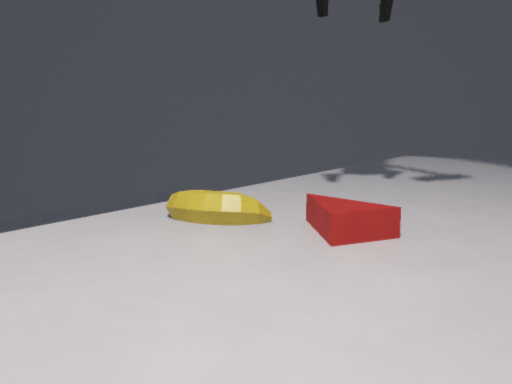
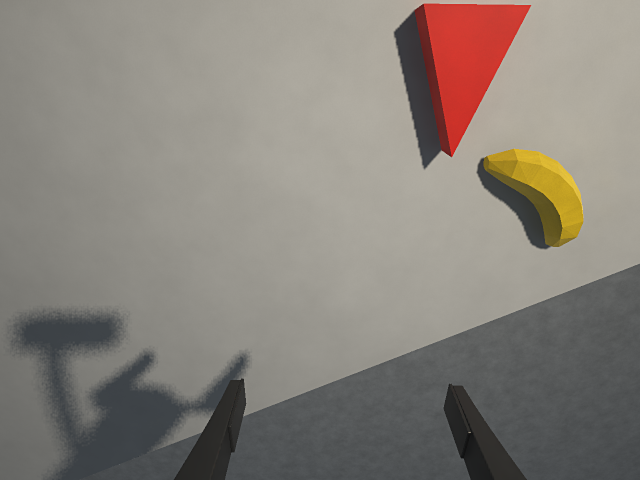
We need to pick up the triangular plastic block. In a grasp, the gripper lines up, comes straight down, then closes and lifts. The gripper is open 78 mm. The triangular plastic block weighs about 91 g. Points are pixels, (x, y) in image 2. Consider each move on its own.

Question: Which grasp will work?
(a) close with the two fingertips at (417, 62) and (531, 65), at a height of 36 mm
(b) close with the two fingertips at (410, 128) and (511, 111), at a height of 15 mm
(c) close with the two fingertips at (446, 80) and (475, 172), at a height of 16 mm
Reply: (b)
